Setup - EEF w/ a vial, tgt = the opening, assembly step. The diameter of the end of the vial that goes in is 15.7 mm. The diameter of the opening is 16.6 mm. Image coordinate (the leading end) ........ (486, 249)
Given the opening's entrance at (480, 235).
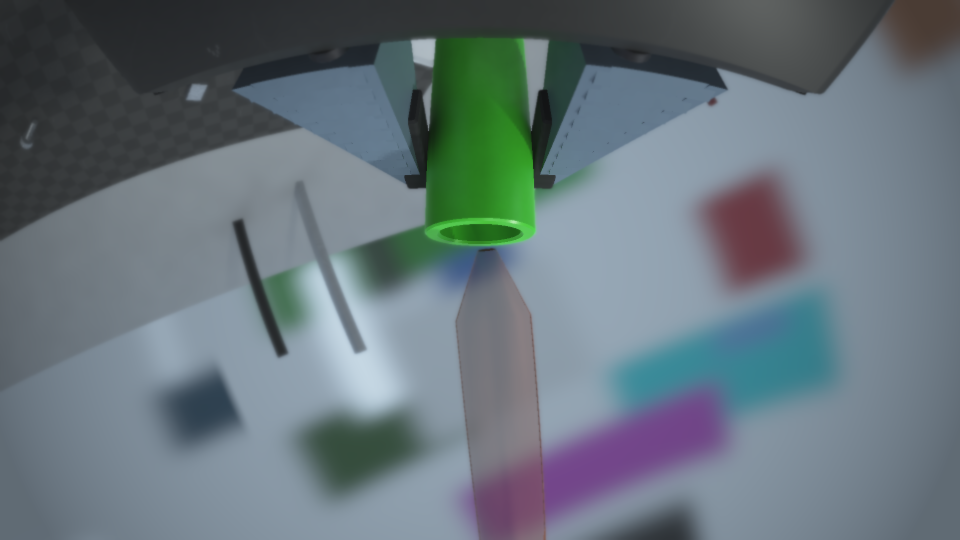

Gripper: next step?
Tilt the vial's tail end 5° to the left and 3° toward the viewer, pivoting on its leading end. Shift the vial 1.3 mm to the left and 1.6 mm toward the viewer. Then guide it straight in.
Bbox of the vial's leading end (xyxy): [477, 248, 496, 251]
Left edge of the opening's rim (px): (440, 235)
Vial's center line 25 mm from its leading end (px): (498, 369)
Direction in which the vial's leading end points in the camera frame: [-0.09, -0.99, 0.09]
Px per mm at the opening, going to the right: 4.9
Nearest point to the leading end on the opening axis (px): (480, 248)
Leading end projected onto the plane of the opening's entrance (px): (486, 236)
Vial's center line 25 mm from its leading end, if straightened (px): (487, 371)
